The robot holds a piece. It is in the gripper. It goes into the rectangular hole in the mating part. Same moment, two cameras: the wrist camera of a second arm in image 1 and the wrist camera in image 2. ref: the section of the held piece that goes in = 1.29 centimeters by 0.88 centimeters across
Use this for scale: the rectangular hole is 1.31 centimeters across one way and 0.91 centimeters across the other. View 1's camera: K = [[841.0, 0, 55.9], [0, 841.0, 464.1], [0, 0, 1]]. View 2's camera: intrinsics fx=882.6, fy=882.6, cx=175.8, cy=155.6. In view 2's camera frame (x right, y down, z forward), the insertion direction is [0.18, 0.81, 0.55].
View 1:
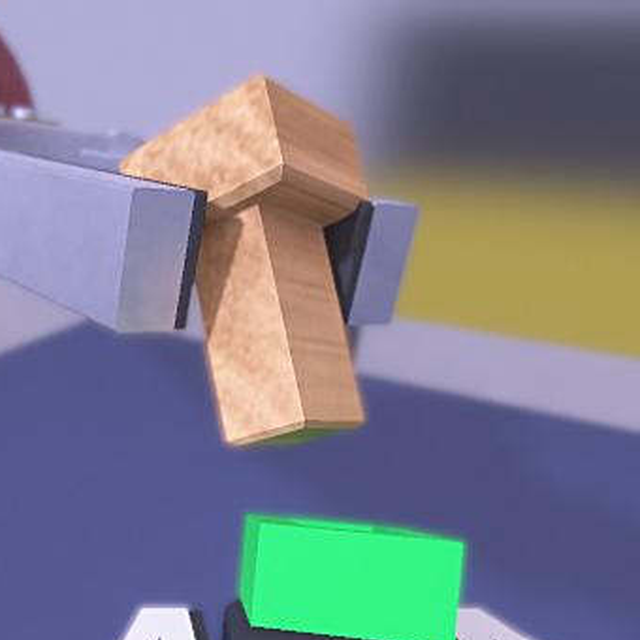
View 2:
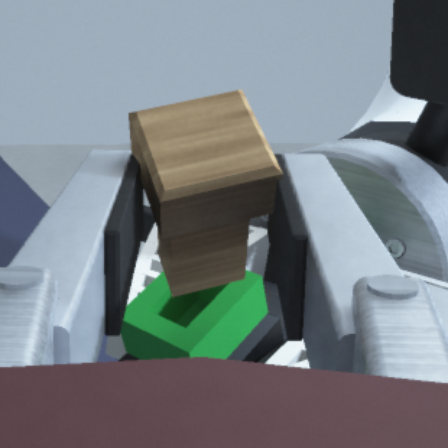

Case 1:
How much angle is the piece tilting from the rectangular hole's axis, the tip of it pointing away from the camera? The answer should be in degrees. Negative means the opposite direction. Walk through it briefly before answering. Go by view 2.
If it were straight, the piece would be seen about 49° from end-on
It's seen about 35° from end-on
Its back end leans 49 - 35 = 14° toward the camera, so its tip points away from the camera
=> 14

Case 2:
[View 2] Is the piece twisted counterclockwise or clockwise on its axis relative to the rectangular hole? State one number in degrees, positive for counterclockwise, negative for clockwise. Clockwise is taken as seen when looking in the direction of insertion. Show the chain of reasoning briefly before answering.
Across its tip, its midline runs from (169, 277) to (233, 261)
Matched to the rectangular hole, that would run from (180, 292) to (221, 248)
So it's rolled about 36° clockwise
=> -36

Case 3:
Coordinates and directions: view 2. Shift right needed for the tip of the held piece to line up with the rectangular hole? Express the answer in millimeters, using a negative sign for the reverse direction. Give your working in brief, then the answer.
Tip at (201, 269), rectangular hole at (189, 296)
Gap along the axis ≈ 8.7 mm
Pushed straight in, it lands at (209, 305)
Its miss has a component of 17.5 px right
Scale that way ≈ 5.55 px/mm
Offset = 17.5 / 5.55 = 3.2 mm
=> -3.2

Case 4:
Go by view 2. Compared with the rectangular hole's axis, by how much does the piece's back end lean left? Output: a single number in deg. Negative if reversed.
-7

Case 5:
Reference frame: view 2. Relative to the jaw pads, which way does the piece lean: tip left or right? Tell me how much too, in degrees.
0°

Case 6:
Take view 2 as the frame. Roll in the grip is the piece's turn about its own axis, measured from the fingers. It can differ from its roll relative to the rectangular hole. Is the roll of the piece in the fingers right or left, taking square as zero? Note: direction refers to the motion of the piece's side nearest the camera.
Right

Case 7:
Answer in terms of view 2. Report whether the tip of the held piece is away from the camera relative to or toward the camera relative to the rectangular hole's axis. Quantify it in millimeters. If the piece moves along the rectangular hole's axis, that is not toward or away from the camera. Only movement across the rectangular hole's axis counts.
Toward, 3.6 mm

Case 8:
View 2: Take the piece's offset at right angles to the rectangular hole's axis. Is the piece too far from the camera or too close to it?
Too close to the camera, by 3.6 mm.
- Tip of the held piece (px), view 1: (298, 436)
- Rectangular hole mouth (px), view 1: (339, 525)
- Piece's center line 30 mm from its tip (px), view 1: (240, 164)
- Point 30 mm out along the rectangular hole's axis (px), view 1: (365, 231)
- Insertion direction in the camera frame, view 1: [-0.09, 1.00, 0.00]
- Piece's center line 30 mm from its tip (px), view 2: (203, 152)
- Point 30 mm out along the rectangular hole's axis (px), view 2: (157, 162)
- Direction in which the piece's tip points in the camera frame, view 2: [0.01, 0.67, 0.74]
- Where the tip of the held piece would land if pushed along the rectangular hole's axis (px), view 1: (290, 521)

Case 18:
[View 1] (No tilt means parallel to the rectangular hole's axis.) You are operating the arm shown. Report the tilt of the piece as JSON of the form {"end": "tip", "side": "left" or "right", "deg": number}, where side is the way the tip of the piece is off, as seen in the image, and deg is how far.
{"end": "tip", "side": "right", "deg": 16}

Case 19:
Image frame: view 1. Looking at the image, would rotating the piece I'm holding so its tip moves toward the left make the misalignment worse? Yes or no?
No
